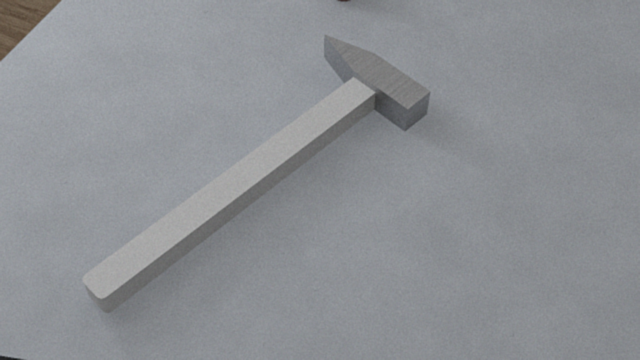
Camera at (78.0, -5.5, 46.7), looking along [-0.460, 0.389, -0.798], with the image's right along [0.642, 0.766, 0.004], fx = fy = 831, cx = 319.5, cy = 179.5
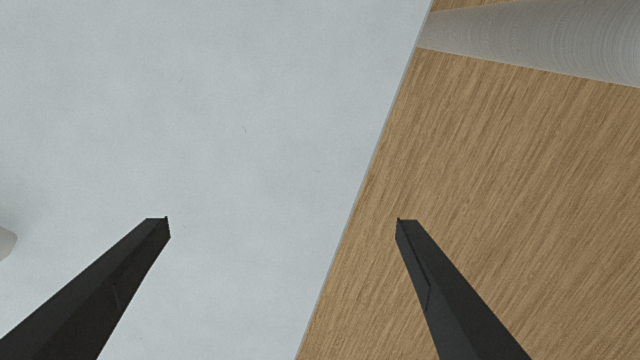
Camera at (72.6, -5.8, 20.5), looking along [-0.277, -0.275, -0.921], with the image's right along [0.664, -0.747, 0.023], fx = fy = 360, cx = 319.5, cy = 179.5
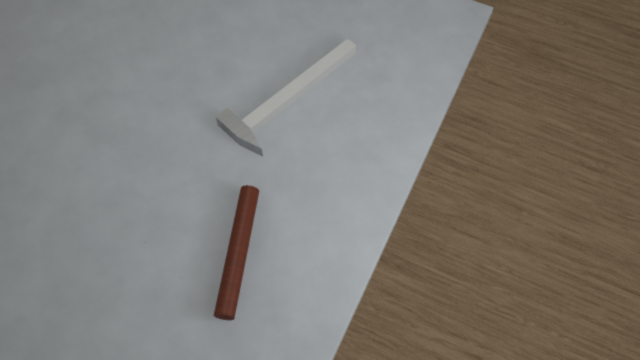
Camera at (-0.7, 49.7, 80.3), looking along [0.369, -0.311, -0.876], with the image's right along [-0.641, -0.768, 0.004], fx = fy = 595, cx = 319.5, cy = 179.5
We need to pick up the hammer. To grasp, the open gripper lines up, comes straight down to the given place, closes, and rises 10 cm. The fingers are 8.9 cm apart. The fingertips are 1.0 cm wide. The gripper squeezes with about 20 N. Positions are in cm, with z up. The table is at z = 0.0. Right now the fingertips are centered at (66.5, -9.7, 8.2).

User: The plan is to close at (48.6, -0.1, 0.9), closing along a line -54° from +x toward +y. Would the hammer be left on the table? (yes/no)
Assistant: yes
